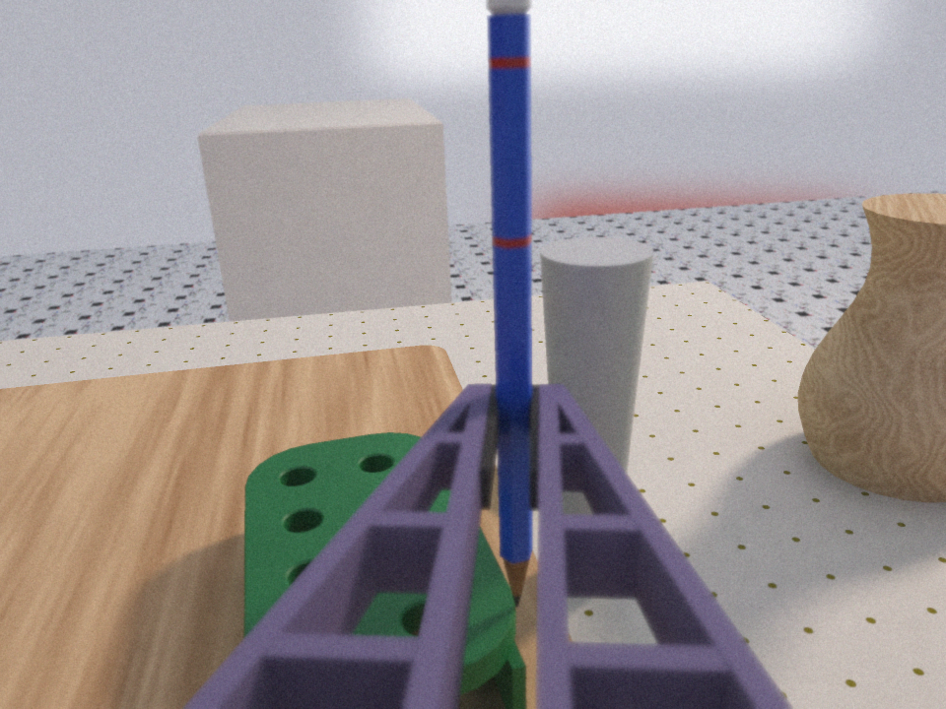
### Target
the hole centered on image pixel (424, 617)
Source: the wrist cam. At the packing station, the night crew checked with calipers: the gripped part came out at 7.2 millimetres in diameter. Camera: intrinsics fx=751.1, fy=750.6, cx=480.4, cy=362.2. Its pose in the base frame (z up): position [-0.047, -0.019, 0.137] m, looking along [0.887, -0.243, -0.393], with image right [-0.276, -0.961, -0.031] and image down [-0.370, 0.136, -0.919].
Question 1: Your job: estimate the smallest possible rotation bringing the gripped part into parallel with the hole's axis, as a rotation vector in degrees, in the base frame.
[0, 0, 0]
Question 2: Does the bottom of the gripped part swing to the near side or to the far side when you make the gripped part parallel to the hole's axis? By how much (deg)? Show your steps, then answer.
If it were straight, the gripped part would be seen about 49° from end-on
It's seen about 49° from end-on
Its top leans 49 - 49 = 0°
=> 0 deg
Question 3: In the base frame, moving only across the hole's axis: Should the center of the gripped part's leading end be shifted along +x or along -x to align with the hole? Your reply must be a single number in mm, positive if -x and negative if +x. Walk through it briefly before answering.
Move right ≈ -20.0 mm, along [-0.23, -0.97, 0.00]
Move to the far side ≈ -1.9 mm, along [0.97, -0.23, 0.00]
x: -20.0 × -0.23 + -1.9 × 0.97 = 2.8 mm
=> -2.8
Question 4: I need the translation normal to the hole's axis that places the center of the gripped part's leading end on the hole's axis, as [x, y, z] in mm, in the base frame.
[2.8, 19.9, 0.0]
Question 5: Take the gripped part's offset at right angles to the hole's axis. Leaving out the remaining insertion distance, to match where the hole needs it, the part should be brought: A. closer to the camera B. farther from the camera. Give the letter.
A
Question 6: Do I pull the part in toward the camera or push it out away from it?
Pull it in toward the camera, 1.9 mm.
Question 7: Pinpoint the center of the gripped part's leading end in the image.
[516, 605]
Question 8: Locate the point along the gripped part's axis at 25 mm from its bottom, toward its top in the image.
[515, 509]
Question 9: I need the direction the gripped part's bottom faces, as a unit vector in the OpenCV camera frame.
[0.03, 0.92, 0.39]
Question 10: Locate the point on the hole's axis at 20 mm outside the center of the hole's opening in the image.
[418, 540]
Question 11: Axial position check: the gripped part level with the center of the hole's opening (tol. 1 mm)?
Yes
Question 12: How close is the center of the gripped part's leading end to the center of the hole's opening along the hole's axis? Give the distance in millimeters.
0.2 mm
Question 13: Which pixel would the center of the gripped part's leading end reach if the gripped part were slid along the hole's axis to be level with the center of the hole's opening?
[516, 606]
